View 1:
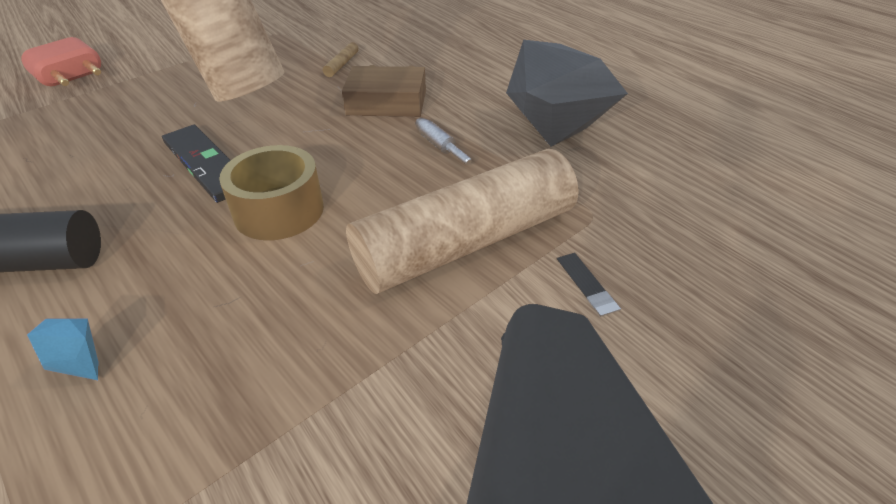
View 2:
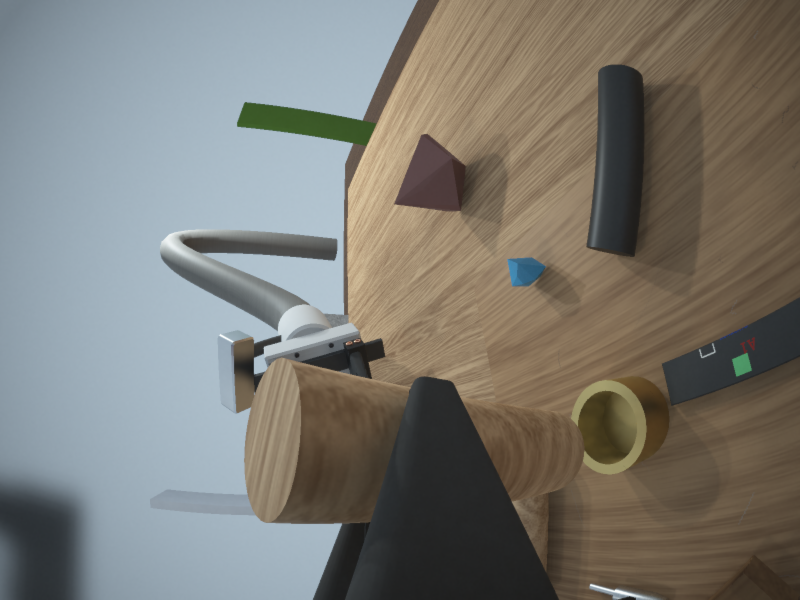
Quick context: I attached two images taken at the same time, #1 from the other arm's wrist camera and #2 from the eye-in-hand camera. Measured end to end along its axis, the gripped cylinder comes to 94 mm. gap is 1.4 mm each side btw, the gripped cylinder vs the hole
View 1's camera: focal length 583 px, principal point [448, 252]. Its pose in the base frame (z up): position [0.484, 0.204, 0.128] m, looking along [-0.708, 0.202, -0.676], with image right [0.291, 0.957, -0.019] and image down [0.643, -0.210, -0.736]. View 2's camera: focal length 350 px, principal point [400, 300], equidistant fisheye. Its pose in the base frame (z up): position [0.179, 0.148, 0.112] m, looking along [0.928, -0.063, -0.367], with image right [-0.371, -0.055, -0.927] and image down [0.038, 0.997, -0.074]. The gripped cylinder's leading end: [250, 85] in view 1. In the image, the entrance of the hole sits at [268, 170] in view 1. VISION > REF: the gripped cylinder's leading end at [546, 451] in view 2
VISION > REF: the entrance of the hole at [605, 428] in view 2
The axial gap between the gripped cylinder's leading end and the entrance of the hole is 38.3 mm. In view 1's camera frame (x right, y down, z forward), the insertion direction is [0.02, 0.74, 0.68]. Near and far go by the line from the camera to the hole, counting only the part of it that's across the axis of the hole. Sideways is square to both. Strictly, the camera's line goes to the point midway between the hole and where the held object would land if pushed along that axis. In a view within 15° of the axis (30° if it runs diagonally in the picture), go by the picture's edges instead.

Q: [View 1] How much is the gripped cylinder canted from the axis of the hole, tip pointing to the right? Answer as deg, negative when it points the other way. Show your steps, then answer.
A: Tip at [250, 85]
30 mm back along its center line: [210, 6]
If it were straight, that would be at [229, 6]
The difference has a component of 18.2 px to the left
At about 2.91 px/mm, that's 18.2 / 2.91 = 6.3 mm
Its tail end leans asin(6.3 / 30) = 12° that way, so its tip points to the right
=> +12
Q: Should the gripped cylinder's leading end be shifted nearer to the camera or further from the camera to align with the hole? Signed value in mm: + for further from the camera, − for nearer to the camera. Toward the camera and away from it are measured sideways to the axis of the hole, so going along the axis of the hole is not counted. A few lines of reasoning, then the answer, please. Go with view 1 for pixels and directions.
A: View 1: tip at [250, 85], hole at [268, 170]
View 2: tip at [546, 451], hole at [605, 428]
Let g be the gap along the axis, d the offset away from view 1's camera, and s the offset to the right in view 1
s ≈ 2.0 mm
In view 1 it looks 33.2 mm out along the axis: 0.84 g + 0.54 d = 33.2
In view 2 it looks 21.7 mm out along the axis: 0.59 g - 0.75 d + 0.31 s = 21.7
Solving: g = 38.2 mm, d = 2.0 mm
=> -2.0
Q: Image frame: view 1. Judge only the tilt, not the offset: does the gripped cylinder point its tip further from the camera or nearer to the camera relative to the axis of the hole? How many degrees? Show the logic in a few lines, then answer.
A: If it were straight, the gripped cylinder would be seen about 65° from end-on
It's seen about 81° from end-on
Its tail end leans 81 - 65 = 16° further from the camera, so its tip points nearer to the camera
=> Nearer, 16°
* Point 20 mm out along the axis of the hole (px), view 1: [256, 129]
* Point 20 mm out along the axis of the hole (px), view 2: [576, 436]
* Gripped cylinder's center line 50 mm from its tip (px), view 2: [447, 454]
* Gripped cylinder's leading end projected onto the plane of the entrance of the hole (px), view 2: [608, 433]
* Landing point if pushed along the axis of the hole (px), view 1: [272, 167]
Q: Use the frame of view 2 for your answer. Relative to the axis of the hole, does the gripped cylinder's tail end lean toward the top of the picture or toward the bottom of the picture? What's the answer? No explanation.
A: Up
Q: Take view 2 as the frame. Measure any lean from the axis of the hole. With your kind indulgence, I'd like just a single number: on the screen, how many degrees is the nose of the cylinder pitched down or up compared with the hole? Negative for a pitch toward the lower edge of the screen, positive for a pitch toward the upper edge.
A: -5°
